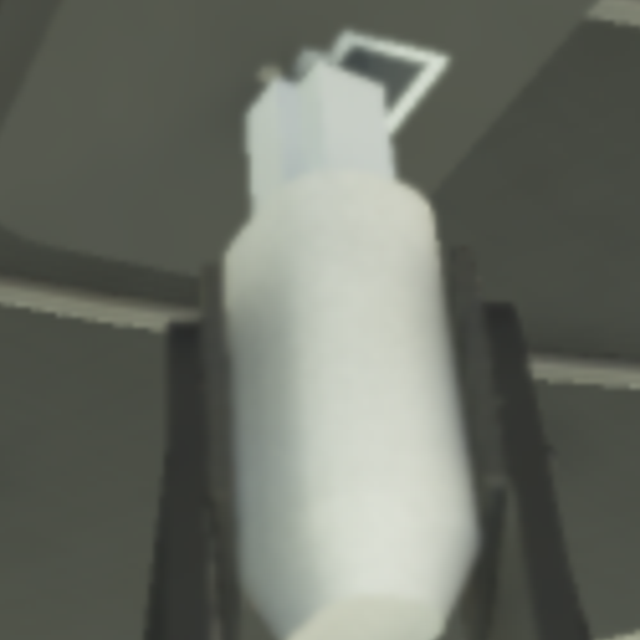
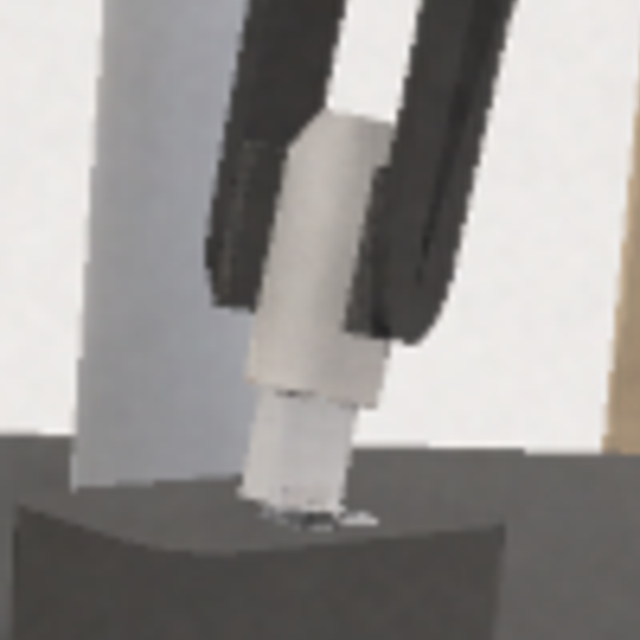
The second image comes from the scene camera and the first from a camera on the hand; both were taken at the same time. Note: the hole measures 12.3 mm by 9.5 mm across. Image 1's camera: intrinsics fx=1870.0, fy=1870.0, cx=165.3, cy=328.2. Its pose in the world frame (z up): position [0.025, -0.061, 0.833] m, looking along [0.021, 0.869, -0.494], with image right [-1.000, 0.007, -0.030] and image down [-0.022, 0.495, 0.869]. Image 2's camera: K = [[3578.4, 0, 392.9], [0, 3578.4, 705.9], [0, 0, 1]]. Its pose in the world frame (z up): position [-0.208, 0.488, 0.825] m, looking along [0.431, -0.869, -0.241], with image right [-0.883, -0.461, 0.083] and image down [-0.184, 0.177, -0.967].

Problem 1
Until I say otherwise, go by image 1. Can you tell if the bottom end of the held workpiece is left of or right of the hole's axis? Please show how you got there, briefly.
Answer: Tip at (315, 115), hole at (361, 93)
Gap along the axis ≈ 1.2 mm
Pushed straight in, it lands at (315, 104)
Its miss has a component of 46.3 px left
Scale that way ≈ 11.39 px/mm
Offset = 46.3 / 11.39 = 4.1 mm
Answer: Left

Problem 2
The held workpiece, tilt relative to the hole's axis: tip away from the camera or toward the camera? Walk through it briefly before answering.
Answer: If it were straight, the held workpiece would be seen about 54° from end-on
It's seen about 45° from end-on
Its back end leans 54 - 45 = 9° toward the camera, so its tip points away from the camera
Answer: Away

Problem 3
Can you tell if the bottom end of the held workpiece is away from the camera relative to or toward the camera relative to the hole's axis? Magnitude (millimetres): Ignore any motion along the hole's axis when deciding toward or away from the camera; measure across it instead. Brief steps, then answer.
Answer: Image 1: tip at (315, 115), hole at (361, 93)
Image 2: tip at (288, 506), hole at (319, 518)
Let g be the gap along the axis, d the offset away from image 1's camera, and s the offset to the right in image 1
s ≈ -4.1 mm
In image 1 it looks 1.7 mm out along the axis: 0.8 g + 0.6 d + 0.01 s = 1.7
In image 2 it looks 1.3 mm out along the axis: 0.98 g - 0.18 d - 0.08 s = 1.3
Solving: g = 1.2 mm, d = 1.3 mm
Answer: Away, 1.3 mm

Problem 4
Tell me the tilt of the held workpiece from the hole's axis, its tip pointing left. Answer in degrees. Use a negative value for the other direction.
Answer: +3
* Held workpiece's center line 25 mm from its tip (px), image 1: (336, 334)
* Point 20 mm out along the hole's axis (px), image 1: (366, 289)
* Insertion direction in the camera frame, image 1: [0.03, -0.87, 0.49]
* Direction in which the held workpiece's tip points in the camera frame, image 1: [-0.02, -0.77, 0.63]
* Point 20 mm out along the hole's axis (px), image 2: (331, 371)
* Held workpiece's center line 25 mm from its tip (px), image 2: (325, 323)
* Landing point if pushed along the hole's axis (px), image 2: (287, 515)

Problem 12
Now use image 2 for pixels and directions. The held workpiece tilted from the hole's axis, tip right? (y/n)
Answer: No

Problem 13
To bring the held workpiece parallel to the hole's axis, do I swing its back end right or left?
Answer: Left
